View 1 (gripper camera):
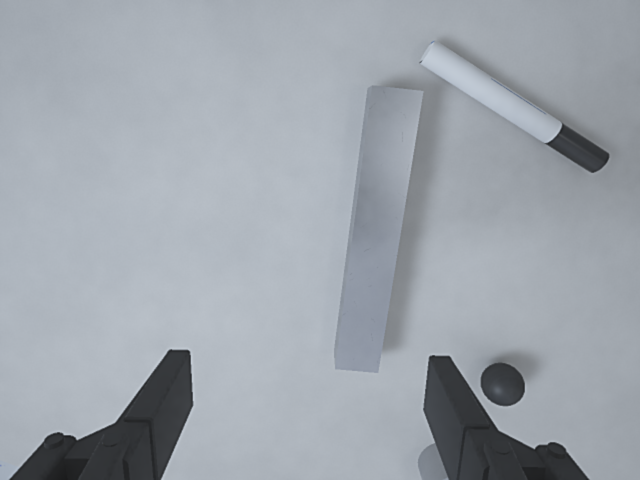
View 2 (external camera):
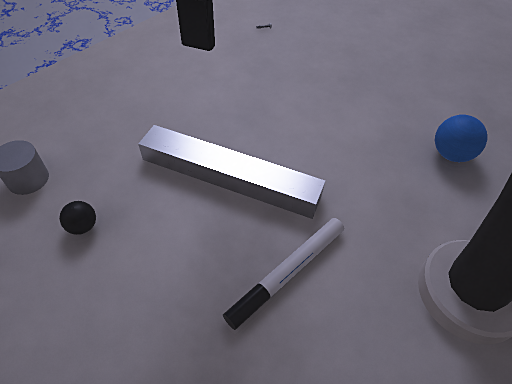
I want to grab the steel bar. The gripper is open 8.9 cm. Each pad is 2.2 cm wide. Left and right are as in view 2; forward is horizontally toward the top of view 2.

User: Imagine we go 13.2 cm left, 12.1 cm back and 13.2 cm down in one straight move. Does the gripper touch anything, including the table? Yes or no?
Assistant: No
